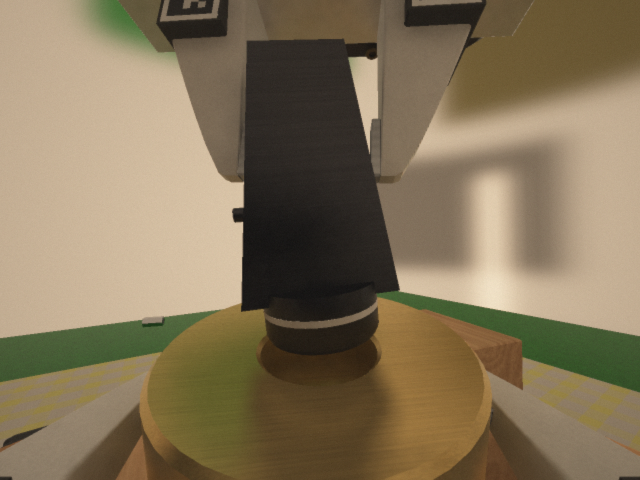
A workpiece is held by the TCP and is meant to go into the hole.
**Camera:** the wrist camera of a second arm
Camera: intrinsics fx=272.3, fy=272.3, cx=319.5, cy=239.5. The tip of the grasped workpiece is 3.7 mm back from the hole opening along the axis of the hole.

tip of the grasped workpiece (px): [322, 327]
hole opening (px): [319, 345]
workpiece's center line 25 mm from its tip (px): [313, 233]
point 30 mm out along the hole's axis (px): [317, 228]
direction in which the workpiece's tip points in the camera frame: [0.10, 0.99, 0.09]
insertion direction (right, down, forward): [0.01, 0.99, 0.14]
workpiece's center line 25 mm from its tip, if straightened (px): [321, 233]
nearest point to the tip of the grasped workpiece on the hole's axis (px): [318, 331]
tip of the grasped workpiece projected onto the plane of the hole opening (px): [323, 340]
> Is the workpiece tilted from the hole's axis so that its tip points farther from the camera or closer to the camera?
closer
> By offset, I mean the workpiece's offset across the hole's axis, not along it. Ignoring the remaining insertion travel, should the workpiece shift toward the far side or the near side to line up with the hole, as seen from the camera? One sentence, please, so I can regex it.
It should shift toward the near side.
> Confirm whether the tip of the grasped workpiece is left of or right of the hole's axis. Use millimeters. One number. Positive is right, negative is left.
1
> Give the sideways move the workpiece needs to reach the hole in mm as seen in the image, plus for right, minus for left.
-1 mm
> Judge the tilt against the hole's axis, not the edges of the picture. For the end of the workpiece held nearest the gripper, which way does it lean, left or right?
left
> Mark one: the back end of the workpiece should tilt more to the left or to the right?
right
